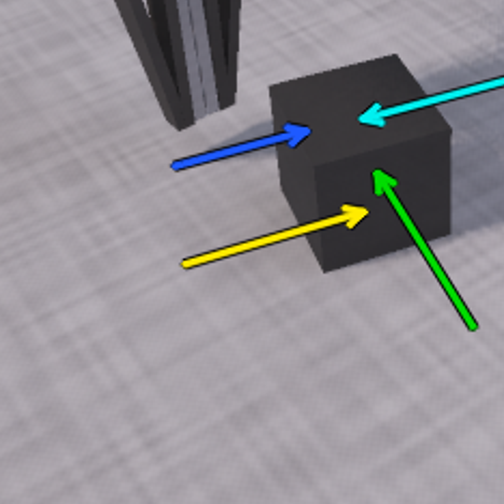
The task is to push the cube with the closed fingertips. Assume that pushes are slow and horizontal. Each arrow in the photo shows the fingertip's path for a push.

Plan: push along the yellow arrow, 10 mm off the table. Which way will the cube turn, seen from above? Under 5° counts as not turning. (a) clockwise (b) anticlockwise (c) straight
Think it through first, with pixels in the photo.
The push goes from [185, 264] to [363, 211].
In the photo, it goes mostly right.
The center of mass is at [360, 161].
The push's line passes below the center of mass.
Pushing right, below the center of mass, turns it counterclockwise.
Answer: b
